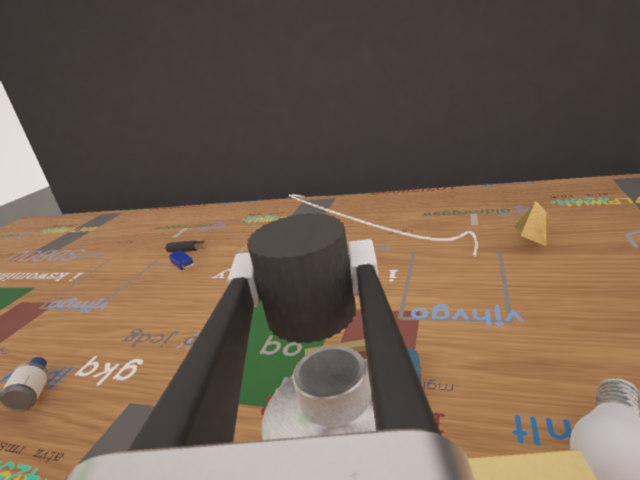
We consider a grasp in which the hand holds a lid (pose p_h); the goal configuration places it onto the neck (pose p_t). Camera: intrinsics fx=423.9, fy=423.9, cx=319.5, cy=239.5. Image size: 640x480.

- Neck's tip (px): (329, 369)
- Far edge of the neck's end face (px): (323, 347)
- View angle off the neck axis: 49 deg
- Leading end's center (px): (311, 313)
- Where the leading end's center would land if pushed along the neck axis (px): (320, 352)
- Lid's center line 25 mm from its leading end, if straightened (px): (296, 246)

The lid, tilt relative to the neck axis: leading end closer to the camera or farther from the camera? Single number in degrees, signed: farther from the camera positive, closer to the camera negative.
+2
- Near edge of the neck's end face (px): (334, 395)
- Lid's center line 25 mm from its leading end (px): (298, 247)
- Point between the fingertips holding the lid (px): (305, 261)
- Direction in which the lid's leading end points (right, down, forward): [0.15, 0.89, 0.44]

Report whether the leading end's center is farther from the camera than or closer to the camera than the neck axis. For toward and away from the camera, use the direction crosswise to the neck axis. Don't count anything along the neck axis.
Farther

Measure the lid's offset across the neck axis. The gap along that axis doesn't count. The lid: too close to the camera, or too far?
Too far

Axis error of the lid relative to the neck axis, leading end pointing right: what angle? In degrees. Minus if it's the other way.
-1
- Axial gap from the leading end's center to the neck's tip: 1.66 cm
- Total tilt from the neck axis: 2 deg
